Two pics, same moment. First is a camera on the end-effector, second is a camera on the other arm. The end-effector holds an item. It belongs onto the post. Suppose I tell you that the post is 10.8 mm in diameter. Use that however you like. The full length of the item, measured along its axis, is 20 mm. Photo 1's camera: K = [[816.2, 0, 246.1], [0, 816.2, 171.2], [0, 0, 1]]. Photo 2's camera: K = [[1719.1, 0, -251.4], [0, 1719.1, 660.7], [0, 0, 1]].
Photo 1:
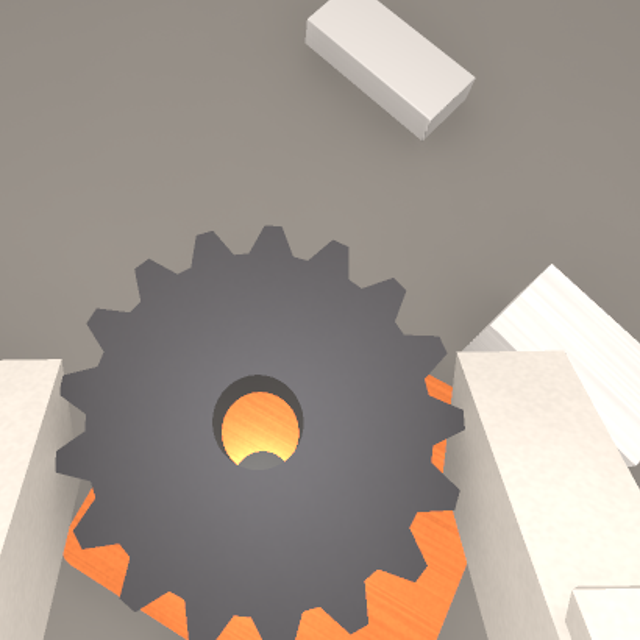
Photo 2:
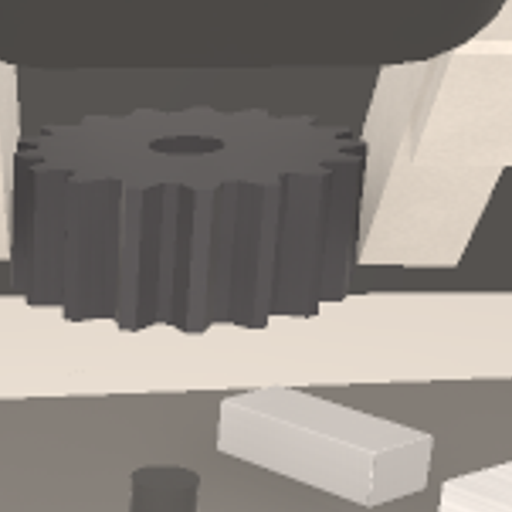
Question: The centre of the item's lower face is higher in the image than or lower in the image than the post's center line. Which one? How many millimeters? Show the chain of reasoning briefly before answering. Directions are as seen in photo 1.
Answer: Leading end at (260,431), post at (262,482)
Gap along the axis ≈ 30.3 mm
Pushed straight on, it lands at (260,450)
Its miss has a component of 32.2 px up in the image
Scale that way ≈ 5.92 px/mm
Offset = 32.2 / 5.92 = 5.4 mm
So: 5.4 mm higher
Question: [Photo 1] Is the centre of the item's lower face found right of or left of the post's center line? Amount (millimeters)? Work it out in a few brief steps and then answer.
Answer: Leading end at (260,431), post at (262,482)
Gap along the axis ≈ 30.3 mm
Pushed straight on, it lands at (260,450)
Its miss has a component of 2.3 px left
Scale that way ≈ 5.58 px/mm
Offset = 2.3 / 5.58 = 0.4 mm
So: 0.4 mm left
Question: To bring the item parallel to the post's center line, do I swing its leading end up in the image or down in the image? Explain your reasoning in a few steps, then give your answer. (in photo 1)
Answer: Leading end at (260,431)
20 mm back along its center line: (257,421)
If it were straight, that would be at (260,413)
The difference has a component of 8.0 px down in the image
At about 8.36 px/mm, that's 8.0 / 8.36 = 1.0 mm
Its top leans asin(1.0 / 20) = 3° that way, so its leading end points up in the image
So: Down
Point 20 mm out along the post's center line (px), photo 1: (263,475)
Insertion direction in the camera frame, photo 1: [0.01, 0.40, 0.91]
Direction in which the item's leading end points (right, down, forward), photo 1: [0.03, 0.36, 0.93]
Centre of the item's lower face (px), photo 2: (177,278)
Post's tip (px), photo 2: (165,477)
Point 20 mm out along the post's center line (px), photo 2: (175,354)
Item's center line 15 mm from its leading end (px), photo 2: (184,180)
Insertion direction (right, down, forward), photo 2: [0.04, 0.89, 0.46]
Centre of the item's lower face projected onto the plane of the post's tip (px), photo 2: (163,465)
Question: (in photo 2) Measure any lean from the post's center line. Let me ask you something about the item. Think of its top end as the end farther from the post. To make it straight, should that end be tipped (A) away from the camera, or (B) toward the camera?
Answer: A
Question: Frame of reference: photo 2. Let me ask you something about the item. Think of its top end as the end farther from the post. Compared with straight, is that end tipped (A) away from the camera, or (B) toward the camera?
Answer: B
